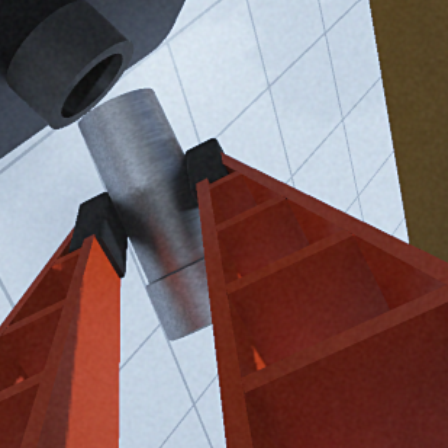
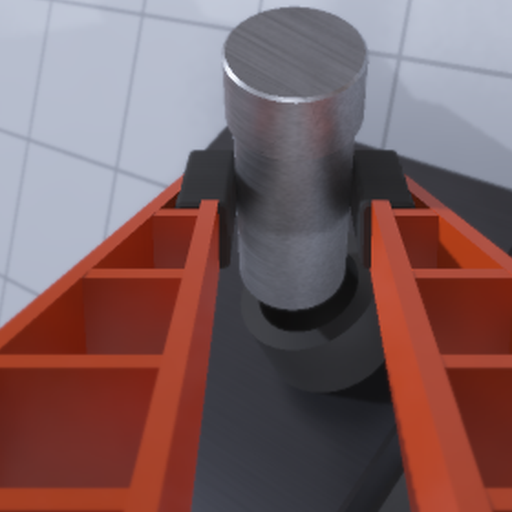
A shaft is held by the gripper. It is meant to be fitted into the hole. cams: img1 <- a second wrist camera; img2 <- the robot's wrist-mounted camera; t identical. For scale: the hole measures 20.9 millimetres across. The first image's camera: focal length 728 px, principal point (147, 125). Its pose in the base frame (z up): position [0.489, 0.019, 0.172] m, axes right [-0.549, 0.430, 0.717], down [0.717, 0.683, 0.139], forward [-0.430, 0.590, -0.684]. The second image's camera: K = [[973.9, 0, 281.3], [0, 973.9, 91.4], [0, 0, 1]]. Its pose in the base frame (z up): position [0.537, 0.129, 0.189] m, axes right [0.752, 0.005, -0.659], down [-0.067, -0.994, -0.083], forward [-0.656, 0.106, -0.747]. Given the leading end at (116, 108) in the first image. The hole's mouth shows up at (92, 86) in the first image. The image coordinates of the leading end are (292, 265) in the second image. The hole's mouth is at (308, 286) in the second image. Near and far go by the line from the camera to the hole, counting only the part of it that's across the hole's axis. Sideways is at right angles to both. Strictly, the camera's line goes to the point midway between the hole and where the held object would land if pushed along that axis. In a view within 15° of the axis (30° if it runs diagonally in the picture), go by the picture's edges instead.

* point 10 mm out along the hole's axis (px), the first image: (121, 113)
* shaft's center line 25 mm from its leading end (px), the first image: (160, 203)
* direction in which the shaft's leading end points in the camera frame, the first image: [-0.42, -0.88, 0.21]
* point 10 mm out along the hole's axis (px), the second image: (290, 255)
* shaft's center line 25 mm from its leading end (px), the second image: (293, 176)
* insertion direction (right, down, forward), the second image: [0.35, 0.71, 0.60]
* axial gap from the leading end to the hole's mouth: 8.6 mm
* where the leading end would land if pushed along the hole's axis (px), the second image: (307, 291)
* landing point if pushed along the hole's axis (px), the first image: (91, 85)
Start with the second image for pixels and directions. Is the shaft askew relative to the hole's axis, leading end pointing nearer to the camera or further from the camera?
further
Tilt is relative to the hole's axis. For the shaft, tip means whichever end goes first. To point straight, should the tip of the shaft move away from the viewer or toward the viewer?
toward
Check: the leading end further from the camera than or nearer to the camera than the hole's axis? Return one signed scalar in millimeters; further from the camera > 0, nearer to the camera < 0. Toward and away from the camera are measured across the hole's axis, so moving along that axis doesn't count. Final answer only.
-1.1
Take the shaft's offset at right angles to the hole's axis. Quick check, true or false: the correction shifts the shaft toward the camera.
False
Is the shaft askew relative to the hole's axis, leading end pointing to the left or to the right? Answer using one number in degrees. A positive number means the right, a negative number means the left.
-18
